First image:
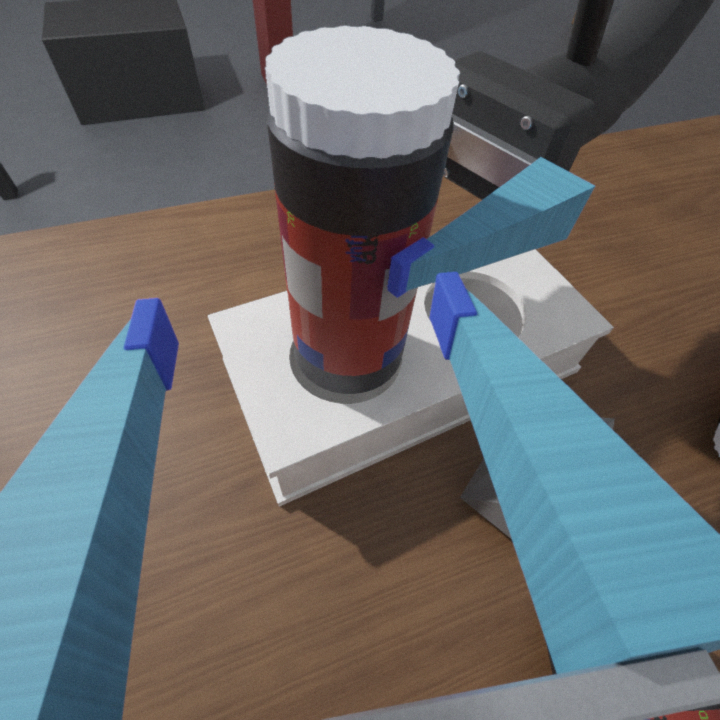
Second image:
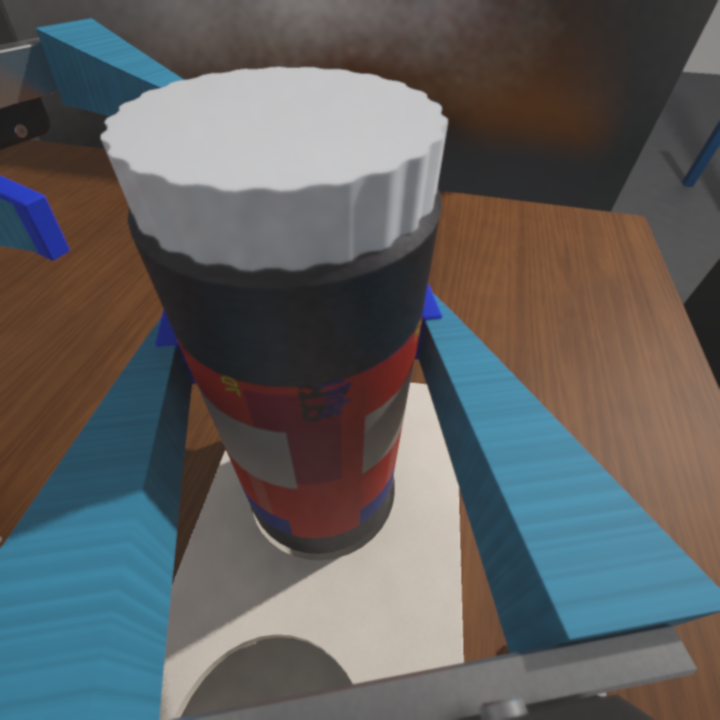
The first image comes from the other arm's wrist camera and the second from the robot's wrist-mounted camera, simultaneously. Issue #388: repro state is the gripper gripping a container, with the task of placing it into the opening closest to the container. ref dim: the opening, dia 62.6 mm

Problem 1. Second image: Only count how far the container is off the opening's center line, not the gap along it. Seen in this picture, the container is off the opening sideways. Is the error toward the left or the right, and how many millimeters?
Toward the left, 0.7 mm
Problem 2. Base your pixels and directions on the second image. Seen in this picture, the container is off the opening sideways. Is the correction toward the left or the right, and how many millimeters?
Toward the right, 0.7 mm
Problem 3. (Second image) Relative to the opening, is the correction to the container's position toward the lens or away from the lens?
Away from the lens
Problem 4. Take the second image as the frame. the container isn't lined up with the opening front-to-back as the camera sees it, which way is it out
forward, toward the camera
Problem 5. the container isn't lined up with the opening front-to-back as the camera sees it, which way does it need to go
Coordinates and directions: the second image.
back, away from the camera
